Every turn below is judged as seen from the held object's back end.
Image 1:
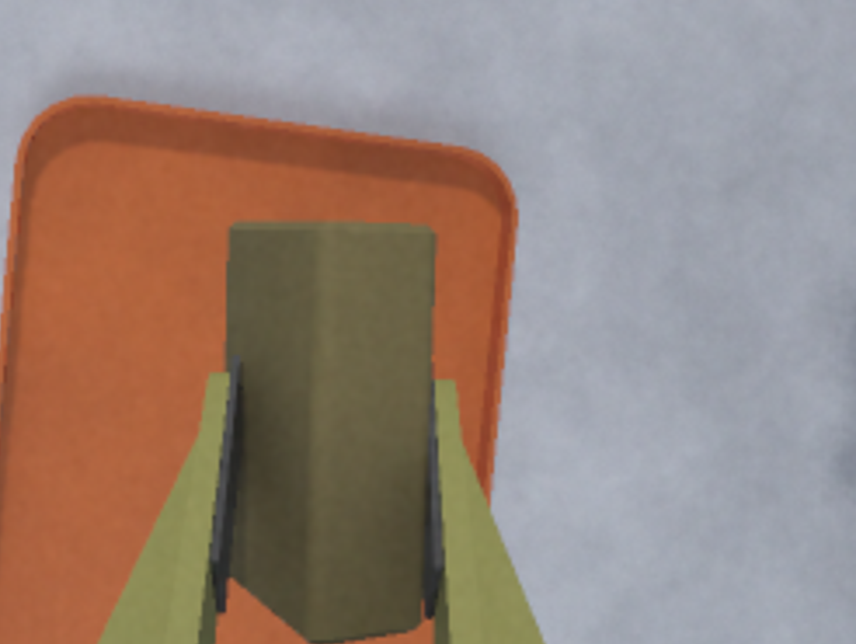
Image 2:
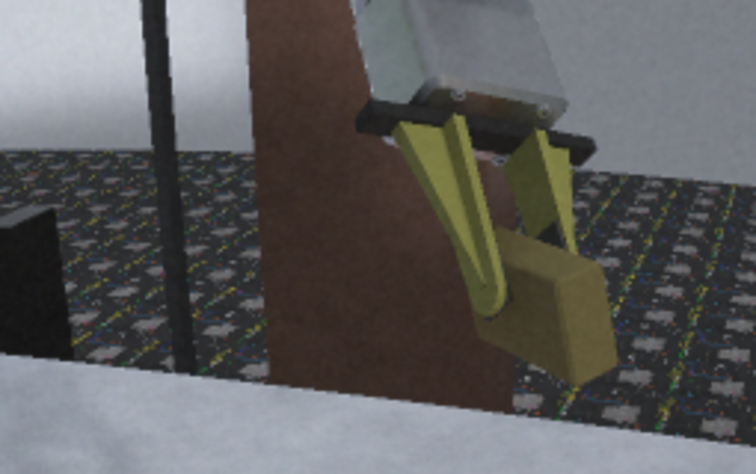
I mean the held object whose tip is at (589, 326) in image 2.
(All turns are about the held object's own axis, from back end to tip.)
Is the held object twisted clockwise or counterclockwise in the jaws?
Clockwise
